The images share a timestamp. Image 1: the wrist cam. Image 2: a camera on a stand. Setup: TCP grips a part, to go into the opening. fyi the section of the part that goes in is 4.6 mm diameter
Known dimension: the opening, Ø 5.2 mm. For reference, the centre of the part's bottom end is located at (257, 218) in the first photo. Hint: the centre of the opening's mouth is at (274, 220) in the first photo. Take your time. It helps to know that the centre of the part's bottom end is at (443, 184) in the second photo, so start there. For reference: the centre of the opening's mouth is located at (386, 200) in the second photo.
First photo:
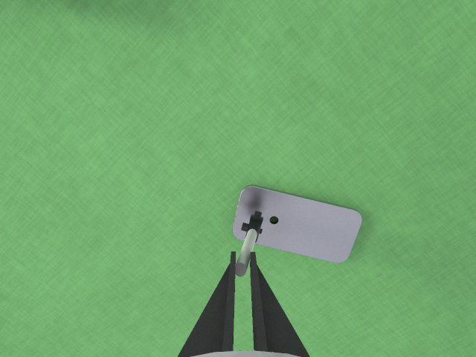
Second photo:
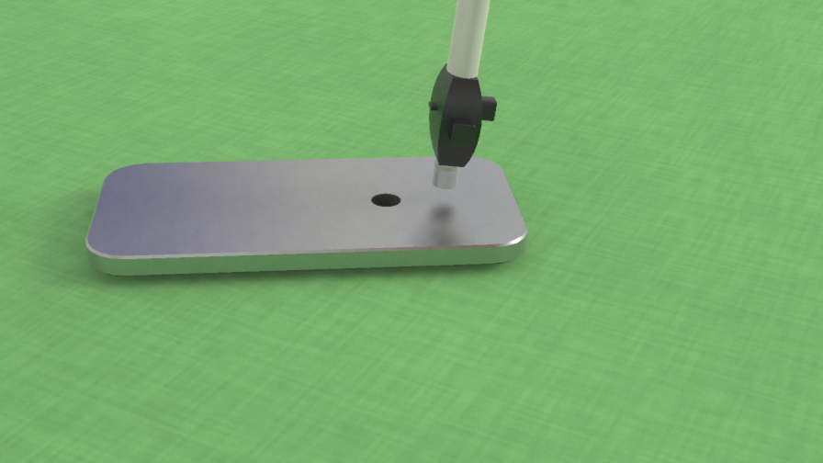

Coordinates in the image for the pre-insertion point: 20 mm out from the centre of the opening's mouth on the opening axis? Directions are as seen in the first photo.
(275, 235)
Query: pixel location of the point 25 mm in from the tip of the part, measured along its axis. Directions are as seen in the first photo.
(251, 237)
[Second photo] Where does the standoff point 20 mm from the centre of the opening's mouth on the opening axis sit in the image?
(387, 97)
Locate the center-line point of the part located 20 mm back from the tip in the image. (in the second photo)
(460, 80)
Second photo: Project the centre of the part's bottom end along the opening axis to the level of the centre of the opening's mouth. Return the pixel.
(443, 198)
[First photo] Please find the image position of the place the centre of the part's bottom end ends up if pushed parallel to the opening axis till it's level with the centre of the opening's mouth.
(257, 216)
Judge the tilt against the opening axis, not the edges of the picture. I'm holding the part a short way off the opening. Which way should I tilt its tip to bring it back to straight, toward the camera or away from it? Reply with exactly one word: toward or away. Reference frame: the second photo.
away
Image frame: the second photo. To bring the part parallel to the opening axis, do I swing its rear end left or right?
left
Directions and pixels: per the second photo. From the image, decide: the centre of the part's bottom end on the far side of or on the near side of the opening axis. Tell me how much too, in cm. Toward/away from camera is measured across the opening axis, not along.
0.14 cm to the far side
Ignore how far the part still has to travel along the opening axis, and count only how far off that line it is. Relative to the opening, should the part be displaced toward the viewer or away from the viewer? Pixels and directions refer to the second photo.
Toward the viewer
